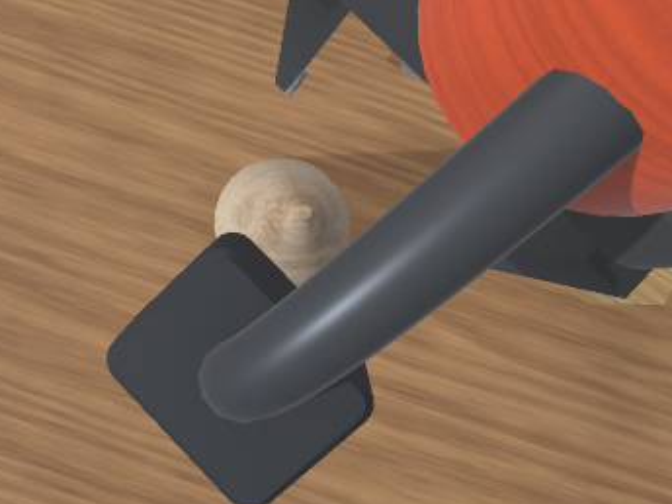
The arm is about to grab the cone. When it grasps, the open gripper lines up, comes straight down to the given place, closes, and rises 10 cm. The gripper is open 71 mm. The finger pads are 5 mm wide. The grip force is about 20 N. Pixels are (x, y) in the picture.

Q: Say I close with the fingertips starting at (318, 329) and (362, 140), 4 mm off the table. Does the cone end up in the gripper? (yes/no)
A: no
